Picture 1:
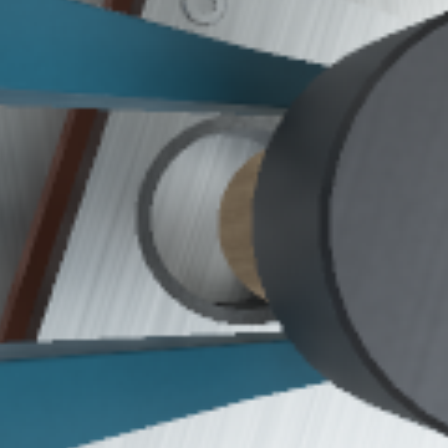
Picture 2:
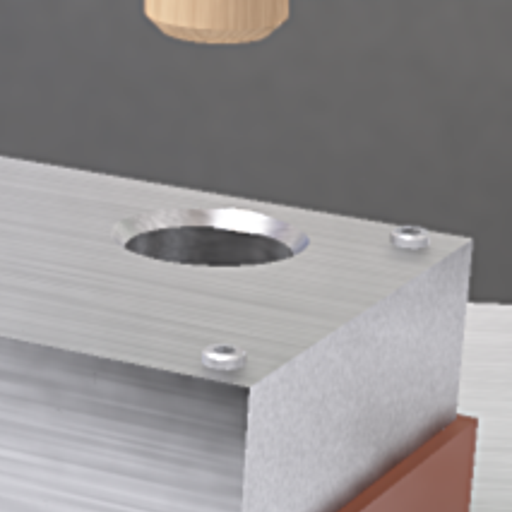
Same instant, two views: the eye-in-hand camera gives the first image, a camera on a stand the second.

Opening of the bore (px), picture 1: (249, 218)
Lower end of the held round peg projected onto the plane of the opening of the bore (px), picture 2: (202, 239)
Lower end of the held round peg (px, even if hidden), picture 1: (301, 224)
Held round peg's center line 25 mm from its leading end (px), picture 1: (354, 224)
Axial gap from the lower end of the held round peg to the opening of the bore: 24.6 mm
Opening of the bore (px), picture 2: (209, 236)
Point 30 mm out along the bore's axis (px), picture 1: (298, 217)
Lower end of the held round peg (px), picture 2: (215, 30)
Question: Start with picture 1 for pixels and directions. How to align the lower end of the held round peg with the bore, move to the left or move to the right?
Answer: Left
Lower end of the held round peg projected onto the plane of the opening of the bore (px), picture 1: (261, 224)
